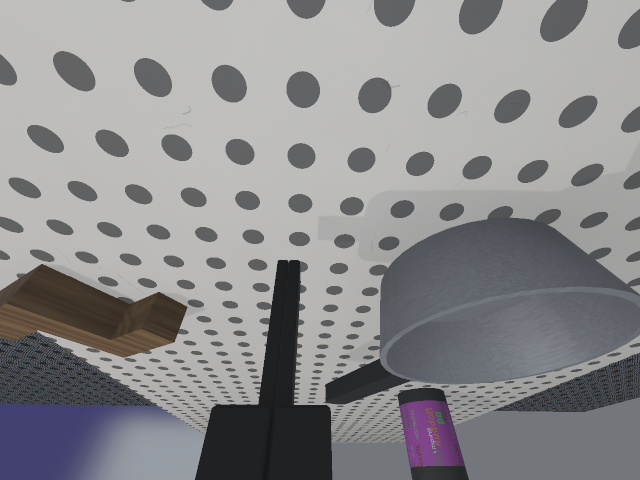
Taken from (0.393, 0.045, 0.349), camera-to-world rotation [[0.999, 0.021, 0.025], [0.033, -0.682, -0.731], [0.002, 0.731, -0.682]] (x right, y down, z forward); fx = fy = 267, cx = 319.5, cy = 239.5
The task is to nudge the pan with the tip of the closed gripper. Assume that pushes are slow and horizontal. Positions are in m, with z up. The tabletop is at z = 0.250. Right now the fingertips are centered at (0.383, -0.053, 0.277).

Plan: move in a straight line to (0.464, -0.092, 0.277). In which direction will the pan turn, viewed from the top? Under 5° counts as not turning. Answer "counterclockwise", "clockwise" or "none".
none

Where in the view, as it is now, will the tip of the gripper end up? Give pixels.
(436, 314)

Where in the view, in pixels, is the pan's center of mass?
(464, 308)
